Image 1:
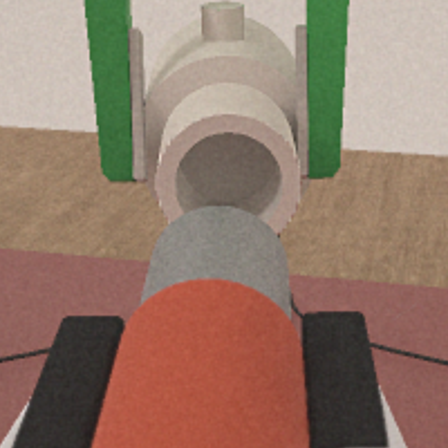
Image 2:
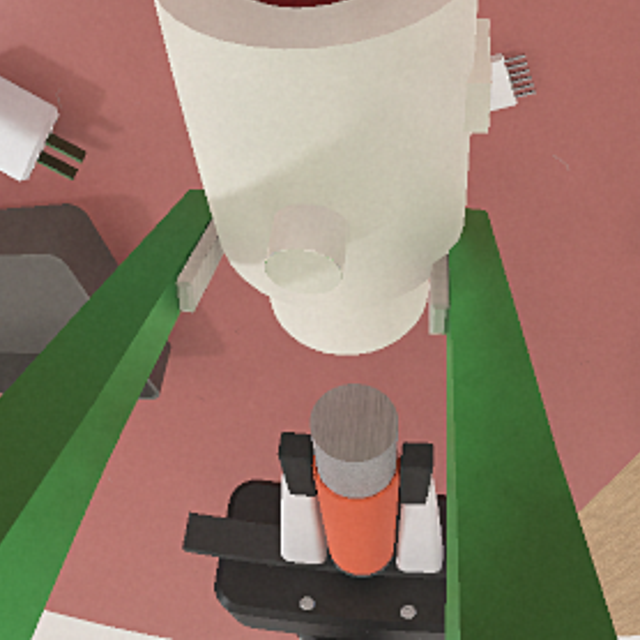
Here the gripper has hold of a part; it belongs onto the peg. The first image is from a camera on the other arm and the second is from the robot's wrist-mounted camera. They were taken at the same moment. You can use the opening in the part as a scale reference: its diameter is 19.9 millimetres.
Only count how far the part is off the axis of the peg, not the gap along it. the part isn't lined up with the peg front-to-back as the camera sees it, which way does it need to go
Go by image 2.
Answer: forward, toward the camera

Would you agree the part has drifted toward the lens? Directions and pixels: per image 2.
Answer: No

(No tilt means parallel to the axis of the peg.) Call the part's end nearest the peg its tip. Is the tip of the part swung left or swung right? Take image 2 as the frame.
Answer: It's swung right.
